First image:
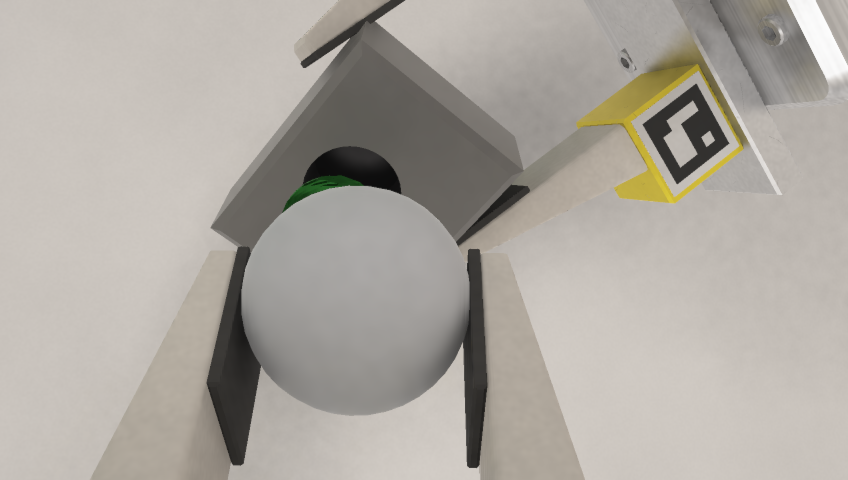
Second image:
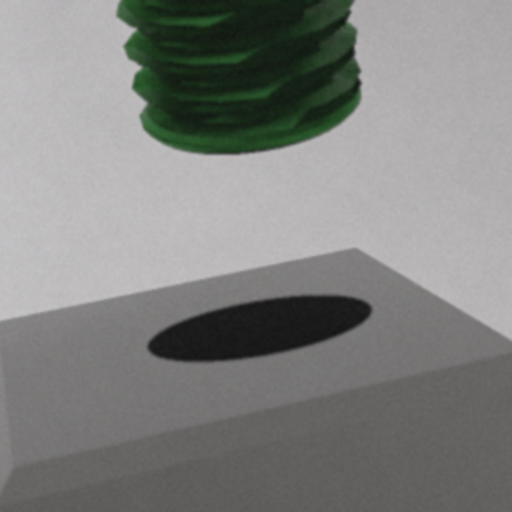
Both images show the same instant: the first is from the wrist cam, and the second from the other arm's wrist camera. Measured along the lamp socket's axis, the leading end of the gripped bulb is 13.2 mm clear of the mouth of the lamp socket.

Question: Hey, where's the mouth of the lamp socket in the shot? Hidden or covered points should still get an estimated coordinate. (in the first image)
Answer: [351, 192]
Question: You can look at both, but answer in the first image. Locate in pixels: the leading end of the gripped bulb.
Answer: [331, 225]
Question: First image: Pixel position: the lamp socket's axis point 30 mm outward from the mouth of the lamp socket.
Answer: [330, 299]
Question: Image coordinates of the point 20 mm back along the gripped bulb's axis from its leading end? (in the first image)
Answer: [348, 272]
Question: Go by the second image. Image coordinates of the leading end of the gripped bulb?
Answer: [253, 111]
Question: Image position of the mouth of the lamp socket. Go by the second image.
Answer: [260, 326]
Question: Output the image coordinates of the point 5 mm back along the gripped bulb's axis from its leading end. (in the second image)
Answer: [240, 31]
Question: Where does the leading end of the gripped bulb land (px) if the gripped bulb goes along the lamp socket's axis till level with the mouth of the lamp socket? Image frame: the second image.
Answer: [289, 319]
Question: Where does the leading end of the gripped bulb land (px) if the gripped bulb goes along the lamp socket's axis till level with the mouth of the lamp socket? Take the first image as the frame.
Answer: [341, 185]
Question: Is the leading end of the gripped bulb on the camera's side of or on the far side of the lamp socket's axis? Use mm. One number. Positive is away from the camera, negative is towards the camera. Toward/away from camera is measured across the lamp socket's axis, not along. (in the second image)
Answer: 0
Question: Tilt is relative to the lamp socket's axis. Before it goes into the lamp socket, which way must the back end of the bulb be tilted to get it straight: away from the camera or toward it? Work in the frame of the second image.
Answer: The back end must be tilted 16° away from the camera.
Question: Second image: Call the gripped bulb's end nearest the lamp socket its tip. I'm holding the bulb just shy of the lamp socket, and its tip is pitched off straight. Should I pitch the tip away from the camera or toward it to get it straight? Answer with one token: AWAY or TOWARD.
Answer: TOWARD
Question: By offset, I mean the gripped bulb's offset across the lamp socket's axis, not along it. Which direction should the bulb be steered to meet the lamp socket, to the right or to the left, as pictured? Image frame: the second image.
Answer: It should be steered to the left.
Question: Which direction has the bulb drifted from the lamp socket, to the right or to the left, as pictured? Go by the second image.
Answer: It has drifted to the right.
